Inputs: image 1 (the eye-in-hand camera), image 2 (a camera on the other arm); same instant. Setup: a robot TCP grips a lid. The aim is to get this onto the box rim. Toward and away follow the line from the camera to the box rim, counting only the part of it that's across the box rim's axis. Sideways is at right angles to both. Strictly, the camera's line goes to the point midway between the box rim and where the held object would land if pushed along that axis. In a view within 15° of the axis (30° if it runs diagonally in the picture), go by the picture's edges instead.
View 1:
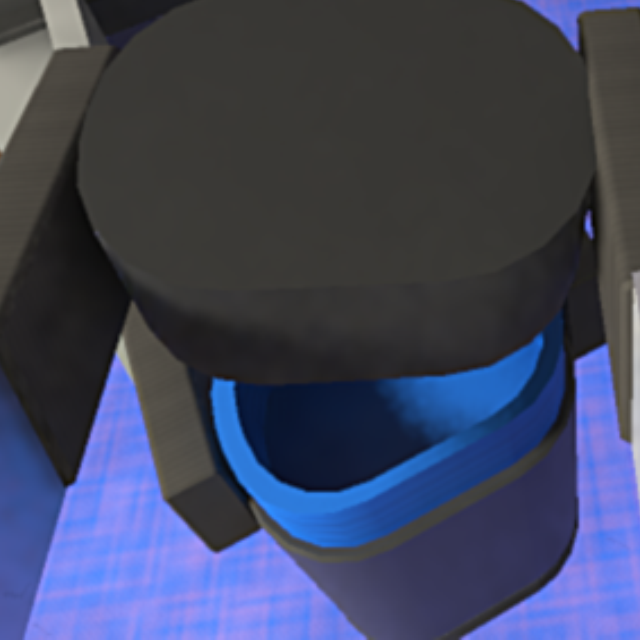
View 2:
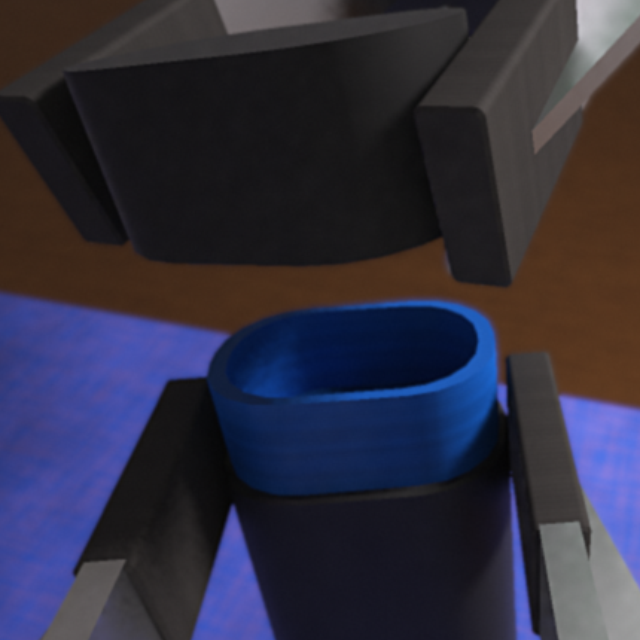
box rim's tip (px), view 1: (390, 351)
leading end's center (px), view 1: (361, 229)
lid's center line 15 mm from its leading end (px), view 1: (351, 163)
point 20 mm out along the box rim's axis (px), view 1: (366, 288)
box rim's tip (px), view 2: (354, 346)
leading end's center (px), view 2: (312, 215)
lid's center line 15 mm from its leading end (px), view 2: (284, 107)
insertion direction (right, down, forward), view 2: [0.04, 0.87, 0.50]
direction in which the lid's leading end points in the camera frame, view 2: [0.13, 0.87, 0.47]
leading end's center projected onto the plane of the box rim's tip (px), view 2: (338, 362)
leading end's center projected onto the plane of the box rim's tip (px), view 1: (390, 313)
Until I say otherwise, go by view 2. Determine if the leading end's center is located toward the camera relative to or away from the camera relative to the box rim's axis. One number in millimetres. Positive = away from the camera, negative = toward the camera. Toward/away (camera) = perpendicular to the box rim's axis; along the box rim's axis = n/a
-4
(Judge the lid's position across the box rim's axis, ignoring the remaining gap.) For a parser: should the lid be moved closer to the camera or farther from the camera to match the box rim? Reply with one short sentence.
It should be moved farther from the camera.
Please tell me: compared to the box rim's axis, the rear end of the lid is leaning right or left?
left
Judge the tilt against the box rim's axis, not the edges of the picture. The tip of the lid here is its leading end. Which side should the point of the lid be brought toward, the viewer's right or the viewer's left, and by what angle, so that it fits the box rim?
The viewer's left, 4.5°
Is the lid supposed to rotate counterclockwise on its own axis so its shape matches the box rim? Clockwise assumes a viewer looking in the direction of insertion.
yes
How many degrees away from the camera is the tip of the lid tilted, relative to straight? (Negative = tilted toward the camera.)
-2.5°
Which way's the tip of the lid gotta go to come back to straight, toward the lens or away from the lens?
Away
